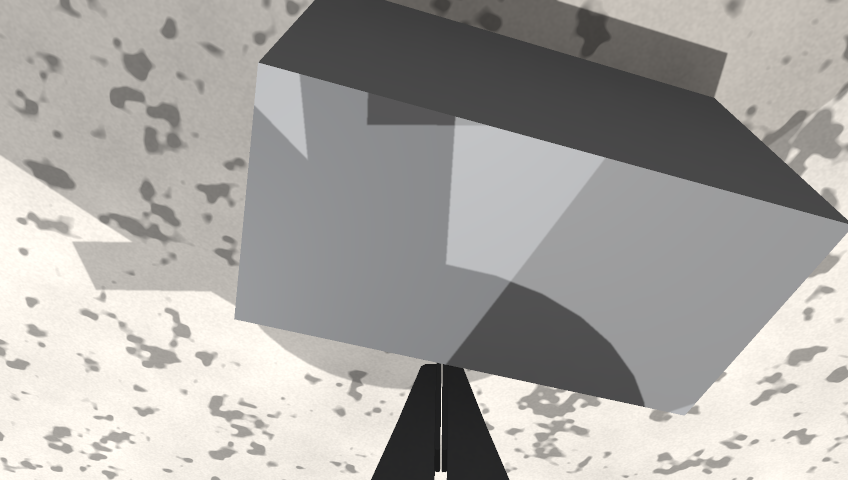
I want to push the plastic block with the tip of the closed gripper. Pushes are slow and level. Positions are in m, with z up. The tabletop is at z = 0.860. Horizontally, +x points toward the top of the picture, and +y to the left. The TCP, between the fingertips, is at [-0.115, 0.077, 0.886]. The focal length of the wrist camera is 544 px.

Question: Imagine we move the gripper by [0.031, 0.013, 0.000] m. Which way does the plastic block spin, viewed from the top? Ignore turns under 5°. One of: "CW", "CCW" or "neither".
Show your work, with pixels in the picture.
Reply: The push goes from [441, 374] to [361, 239].
In the picture, it goes mostly up.
The center of mass is at [503, 195]. Projected to the push's height, it's at [506, 213].
The push's line passes left of the center of mass.
Pushing up, left of the center of mass, turns it clockwise.
Answer: CW

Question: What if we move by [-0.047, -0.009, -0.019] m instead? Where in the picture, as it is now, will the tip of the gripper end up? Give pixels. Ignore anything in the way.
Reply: [471, 435]

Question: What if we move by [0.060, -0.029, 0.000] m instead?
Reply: [684, 62]

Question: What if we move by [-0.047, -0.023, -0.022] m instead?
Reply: [523, 430]
